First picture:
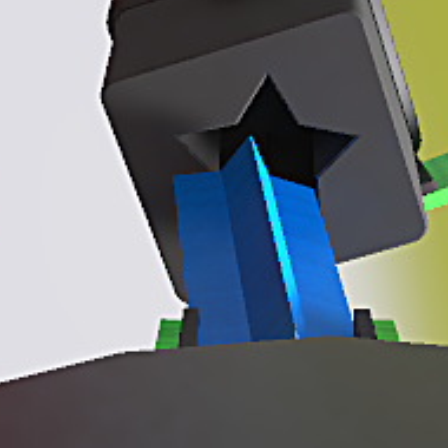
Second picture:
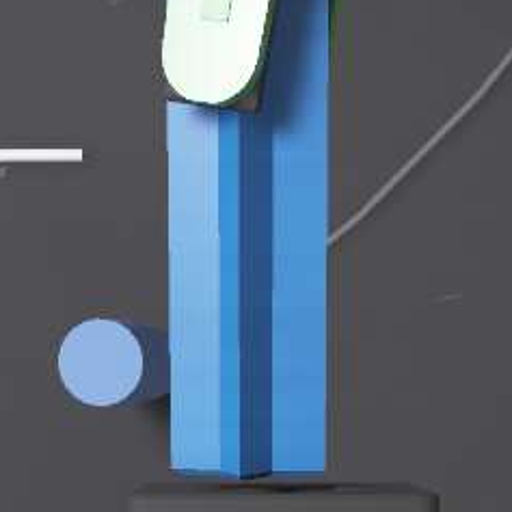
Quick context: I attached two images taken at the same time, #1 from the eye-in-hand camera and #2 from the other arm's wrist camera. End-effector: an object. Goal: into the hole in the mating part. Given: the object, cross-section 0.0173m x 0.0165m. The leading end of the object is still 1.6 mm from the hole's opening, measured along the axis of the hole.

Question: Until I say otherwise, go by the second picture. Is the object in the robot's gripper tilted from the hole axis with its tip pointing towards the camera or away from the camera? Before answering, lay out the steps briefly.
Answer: Tip at (251, 472)
30 mm back along its center line: (250, 201)
If it were straight, that would be at (251, 203)
The difference has a component of 3.4 px towards the camera
At about 1.23 px/mm, that's 3.4 / 1.23 = 2.8 mm
Its back end leans asin(2.8 / 30) = 5° that way, so its tip points away from the camera
Answer: Away
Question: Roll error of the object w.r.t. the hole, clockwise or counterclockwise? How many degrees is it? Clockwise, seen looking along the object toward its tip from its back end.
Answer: 8° clockwise
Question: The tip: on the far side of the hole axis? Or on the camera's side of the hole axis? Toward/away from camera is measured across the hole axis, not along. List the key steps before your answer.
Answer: The second picture: tip at (251, 472), hole at (279, 488)
The first picture: tip at (240, 201), hole at (267, 163)
Let g be the gap along the axis, d the offset away from the second picture's camera, and s the offset to the right in the second picture
s ≈ -3.2 mm
In the second picture it looks 1.8 mm out along the axis: 1.0 g + 0.04 d = 1.8
In the first picture it looks -3.4 mm across the axis (right is positive): -0.96 d - 0.29 s = -3.4
Solving: g = 1.6 mm, d = 4.5 mm
Answer: Far side
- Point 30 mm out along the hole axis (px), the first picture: (267, 273)
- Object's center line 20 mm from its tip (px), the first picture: (253, 269)
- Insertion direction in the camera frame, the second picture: [0.00, 1.00, 0.09]
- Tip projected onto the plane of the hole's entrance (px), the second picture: (251, 486)
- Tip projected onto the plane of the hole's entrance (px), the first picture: (240, 196)
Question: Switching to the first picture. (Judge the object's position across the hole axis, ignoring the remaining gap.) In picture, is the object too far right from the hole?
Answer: No
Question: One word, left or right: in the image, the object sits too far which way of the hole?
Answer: left
